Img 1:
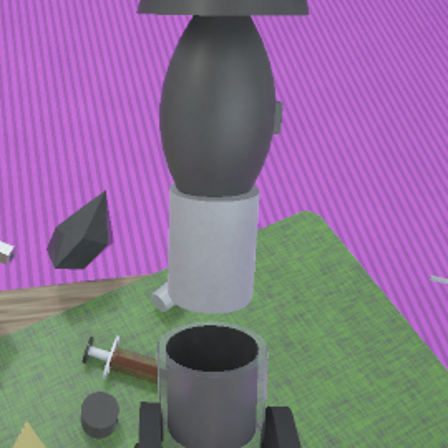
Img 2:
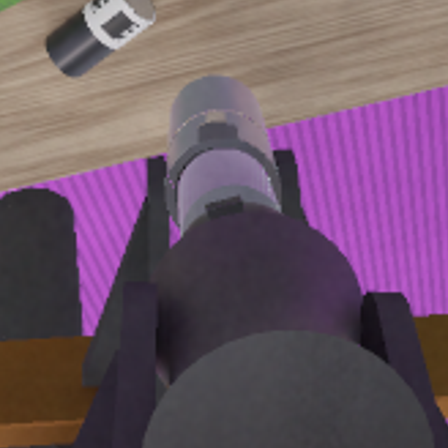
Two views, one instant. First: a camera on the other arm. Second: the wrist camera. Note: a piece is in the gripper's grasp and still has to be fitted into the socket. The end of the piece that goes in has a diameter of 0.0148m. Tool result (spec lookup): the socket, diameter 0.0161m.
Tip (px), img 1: x=209, y=295
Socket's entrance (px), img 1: x=211, y=347
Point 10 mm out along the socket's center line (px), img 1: x=212, y=295
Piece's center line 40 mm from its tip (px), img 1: x=220, y=57
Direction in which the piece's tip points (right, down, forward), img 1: [-0.01, 0.94, 0.35]
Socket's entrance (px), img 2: x=223, y=194
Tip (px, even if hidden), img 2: x=223, y=192
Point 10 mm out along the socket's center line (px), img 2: x=225, y=215
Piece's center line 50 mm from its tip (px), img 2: x=256, y=333
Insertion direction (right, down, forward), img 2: [0.04, -0.15, 0.99]
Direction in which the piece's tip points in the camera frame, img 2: [0.00, -0.14, 0.99]
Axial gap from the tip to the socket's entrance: 8.4 mm
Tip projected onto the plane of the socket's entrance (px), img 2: x=222, y=175
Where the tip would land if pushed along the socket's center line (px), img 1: x=209, y=338
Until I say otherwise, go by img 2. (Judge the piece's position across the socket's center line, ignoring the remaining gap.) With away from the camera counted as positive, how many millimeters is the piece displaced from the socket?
-3.1 mm
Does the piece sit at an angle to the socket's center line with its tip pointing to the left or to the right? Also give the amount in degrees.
Left, 2°
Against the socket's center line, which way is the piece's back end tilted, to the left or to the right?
Right
